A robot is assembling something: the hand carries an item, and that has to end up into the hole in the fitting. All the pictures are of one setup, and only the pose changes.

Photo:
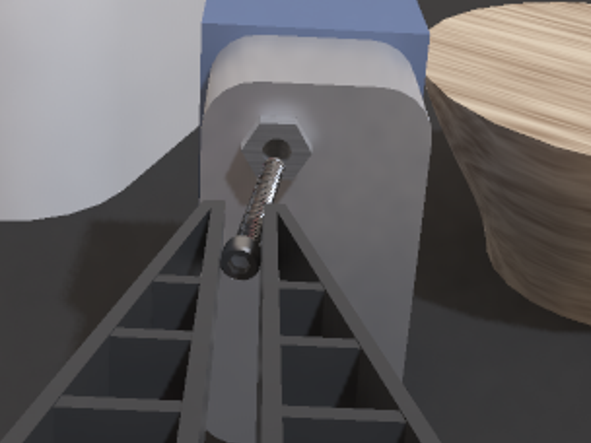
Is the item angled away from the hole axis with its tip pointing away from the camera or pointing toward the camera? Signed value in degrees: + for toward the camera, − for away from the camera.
2
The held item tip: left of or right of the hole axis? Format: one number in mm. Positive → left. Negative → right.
0.3
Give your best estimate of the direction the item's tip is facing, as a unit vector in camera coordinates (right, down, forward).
[0.14, -0.44, 0.89]

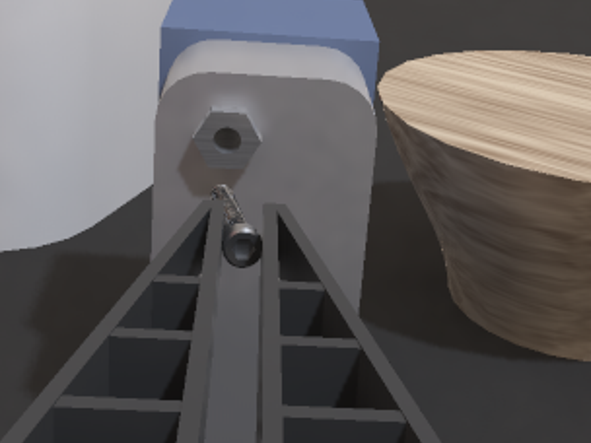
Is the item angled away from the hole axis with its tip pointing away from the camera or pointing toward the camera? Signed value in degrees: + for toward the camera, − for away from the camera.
-8
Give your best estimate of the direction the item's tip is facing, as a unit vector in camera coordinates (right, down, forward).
[-0.19, -0.21, 0.96]

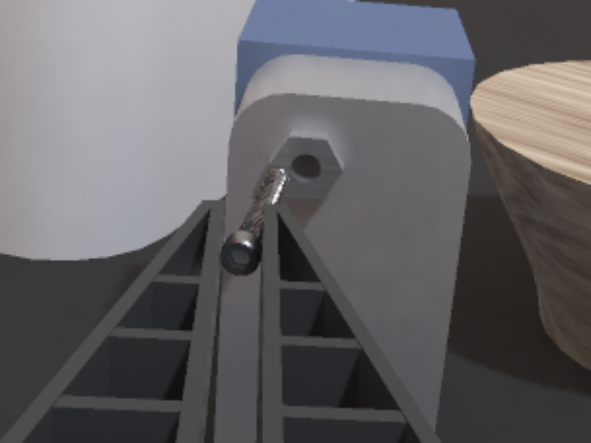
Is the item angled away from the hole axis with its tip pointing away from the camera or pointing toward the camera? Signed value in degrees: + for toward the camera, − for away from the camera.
2
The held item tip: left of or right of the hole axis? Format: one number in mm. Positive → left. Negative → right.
3.5
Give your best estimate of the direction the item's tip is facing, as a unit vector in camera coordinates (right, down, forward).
[0.15, -0.35, 0.92]

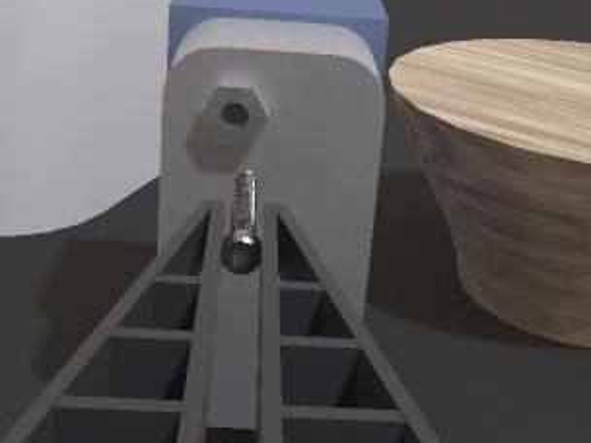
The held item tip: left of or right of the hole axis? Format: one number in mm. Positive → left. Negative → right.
-2.7
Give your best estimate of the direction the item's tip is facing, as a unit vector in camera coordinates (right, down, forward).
[-0.04, -0.33, 0.94]

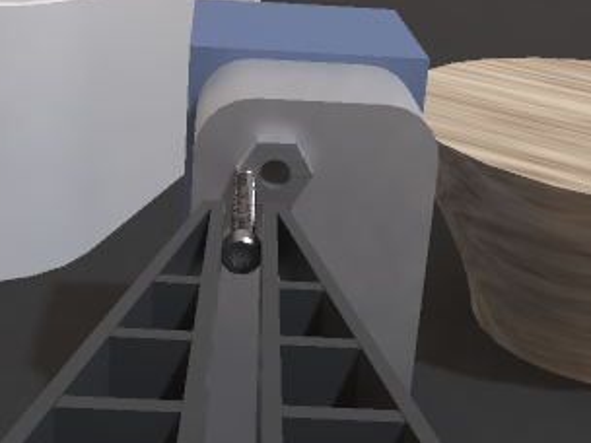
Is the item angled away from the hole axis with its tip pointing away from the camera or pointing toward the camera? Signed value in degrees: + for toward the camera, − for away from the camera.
0
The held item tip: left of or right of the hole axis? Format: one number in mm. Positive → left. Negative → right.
4.0
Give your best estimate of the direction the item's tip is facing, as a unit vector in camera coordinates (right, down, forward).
[-0.04, -0.33, 0.94]
